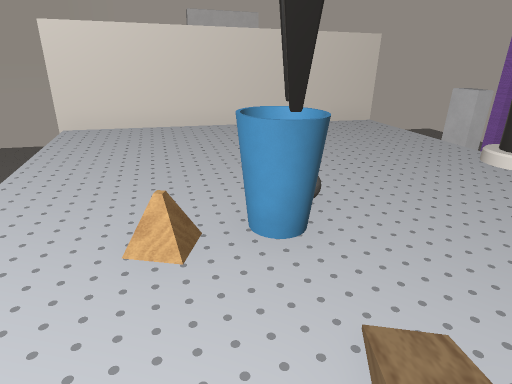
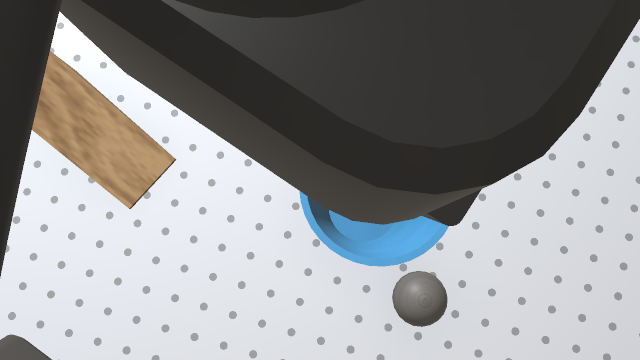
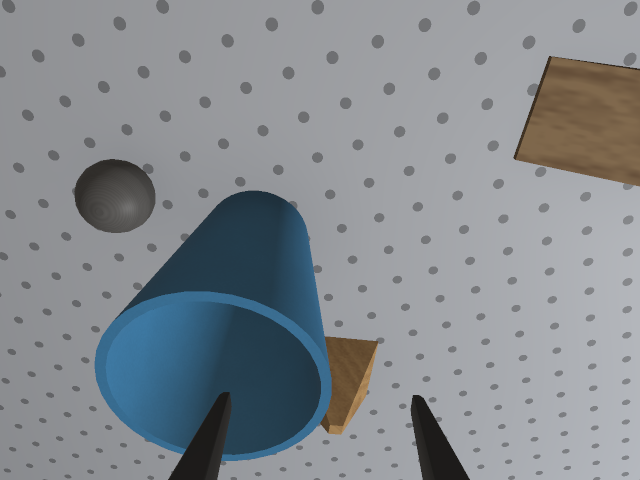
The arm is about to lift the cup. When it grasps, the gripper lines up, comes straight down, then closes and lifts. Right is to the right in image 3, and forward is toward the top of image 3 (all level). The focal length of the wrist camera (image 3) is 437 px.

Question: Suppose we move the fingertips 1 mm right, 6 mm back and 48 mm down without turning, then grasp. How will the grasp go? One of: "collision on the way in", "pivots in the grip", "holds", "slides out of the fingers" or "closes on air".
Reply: holds

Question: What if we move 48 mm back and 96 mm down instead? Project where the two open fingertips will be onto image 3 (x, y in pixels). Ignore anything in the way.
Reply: (273, 318) and (372, 320)

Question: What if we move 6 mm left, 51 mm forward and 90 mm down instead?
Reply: (246, 143) and (373, 145)
